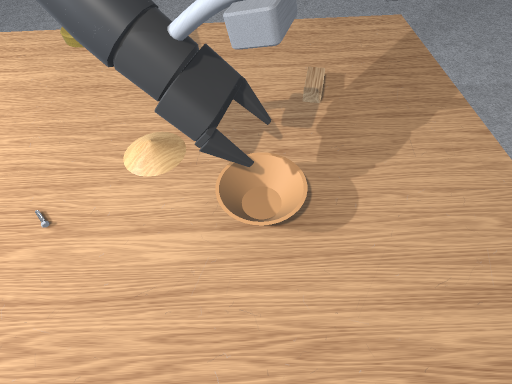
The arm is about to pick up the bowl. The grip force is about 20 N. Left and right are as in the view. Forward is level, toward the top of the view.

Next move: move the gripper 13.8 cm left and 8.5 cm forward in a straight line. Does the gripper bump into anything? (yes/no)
no
